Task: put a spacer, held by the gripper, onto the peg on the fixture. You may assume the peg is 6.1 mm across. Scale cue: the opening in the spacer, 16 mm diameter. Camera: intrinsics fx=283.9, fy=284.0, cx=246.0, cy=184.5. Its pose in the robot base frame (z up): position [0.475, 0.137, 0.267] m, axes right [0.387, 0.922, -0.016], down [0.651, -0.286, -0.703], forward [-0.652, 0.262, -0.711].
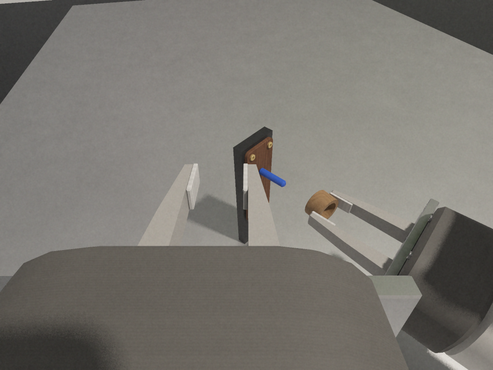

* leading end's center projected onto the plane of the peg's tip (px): (282, 182)
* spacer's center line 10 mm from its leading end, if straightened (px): (326, 208)
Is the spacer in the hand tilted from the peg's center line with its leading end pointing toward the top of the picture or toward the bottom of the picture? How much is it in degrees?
up, 7.8°
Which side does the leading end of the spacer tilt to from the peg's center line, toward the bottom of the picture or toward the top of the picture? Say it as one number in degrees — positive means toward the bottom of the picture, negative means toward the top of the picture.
-7.8
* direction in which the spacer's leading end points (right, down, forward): [-0.60, -0.55, 0.58]
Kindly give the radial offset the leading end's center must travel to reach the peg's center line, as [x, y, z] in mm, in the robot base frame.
[-1.6, 3.3, -5.1]
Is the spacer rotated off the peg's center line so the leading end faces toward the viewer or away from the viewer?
away
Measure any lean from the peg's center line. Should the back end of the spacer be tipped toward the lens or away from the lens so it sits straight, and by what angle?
Away from the lens, 7.7°
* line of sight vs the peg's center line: 67.8°
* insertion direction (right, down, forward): [-0.74, -0.47, 0.48]
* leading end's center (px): (315, 201)
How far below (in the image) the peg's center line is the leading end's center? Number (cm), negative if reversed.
-0.05
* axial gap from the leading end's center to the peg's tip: 3.08 cm
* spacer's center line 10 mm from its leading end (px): (325, 209)
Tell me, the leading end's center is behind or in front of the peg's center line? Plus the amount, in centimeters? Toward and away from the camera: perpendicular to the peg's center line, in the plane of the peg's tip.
in front, 0.63 cm
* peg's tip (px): (284, 184)
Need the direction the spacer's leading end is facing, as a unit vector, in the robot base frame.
[-0.97, -0.24, -0.01]
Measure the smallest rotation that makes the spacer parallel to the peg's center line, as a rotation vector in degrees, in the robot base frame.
[0, 1, 11]
